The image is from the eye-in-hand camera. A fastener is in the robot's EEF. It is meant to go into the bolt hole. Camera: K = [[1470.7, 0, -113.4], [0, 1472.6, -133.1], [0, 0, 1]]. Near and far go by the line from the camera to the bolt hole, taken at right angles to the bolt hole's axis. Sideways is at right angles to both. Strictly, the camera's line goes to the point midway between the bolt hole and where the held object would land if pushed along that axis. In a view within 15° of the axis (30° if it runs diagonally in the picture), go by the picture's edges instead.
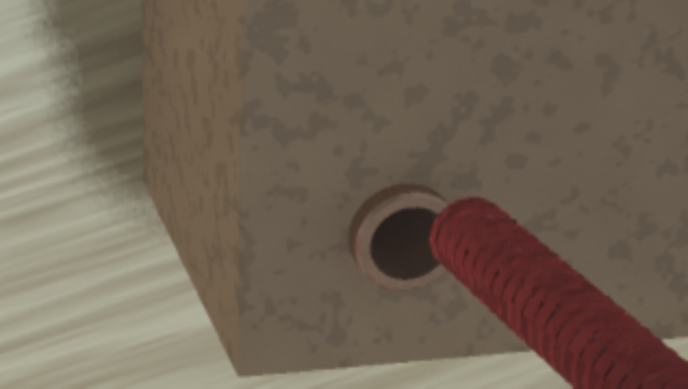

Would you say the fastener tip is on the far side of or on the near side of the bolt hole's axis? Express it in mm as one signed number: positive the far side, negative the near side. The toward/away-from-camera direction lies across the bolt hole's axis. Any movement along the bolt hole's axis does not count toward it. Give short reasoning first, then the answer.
Tip at (465, 231), bolt hole at (410, 243)
Gap along the axis ≈ 15.0 mm
Pushed straight in, it lands at (403, 160)
Its miss has a component of 70.1 px to the near side
Scale that way ≈ 8.06 px/mm
Offset = 70.1 / 8.06 = 8.7 mm
Answer: -8.7
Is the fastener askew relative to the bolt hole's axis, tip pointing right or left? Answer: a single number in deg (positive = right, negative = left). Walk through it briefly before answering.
Tip at (465, 231)
20 mm back along its center line: (590, 341)
If it were straight, that would be at (570, 352)
The difference has a component of 22.2 px right
At about 12.04 px/mm, that's 22.2 / 12.04 = 1.8 mm
Its back end leans asin(1.8 / 20) = 5° that way, so its tip points left
Answer: -5
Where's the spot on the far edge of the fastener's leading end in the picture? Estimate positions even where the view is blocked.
(486, 257)
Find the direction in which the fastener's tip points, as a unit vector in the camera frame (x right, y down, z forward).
[-0.15, -0.22, 0.96]
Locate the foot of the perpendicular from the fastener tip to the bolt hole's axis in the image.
(471, 321)
